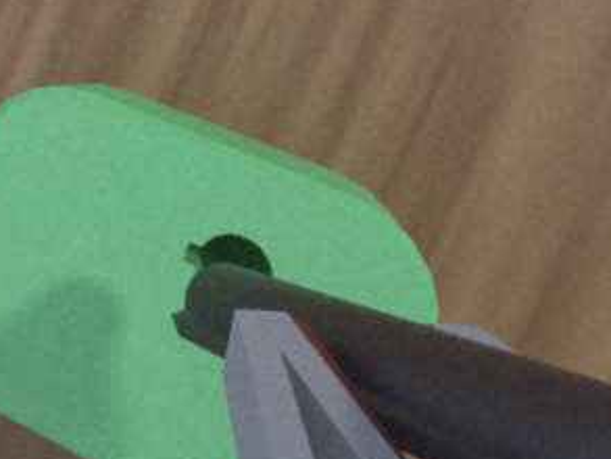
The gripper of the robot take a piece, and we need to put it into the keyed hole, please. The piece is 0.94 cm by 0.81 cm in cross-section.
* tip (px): [224, 306]
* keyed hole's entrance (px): [233, 272]
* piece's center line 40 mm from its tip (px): [505, 420]
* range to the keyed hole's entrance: 14.3 cm
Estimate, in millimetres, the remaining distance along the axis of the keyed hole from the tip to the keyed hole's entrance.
Can't tell exactly when looking along the axis: about 8 to 23 mm. A side view would help.
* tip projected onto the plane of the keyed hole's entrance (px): [232, 272]
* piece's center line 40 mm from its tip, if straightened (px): [198, 426]
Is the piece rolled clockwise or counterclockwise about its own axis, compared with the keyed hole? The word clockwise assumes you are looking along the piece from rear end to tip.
counterclockwise
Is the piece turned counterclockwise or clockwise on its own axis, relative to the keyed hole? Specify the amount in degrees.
counterclockwise, 39.4°
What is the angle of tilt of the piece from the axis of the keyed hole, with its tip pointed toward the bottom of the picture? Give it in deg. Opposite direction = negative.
1.7
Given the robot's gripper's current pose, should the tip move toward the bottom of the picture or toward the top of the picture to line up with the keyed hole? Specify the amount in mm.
0.0 mm
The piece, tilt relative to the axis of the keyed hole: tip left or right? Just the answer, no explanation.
left
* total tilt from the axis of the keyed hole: 26.4°
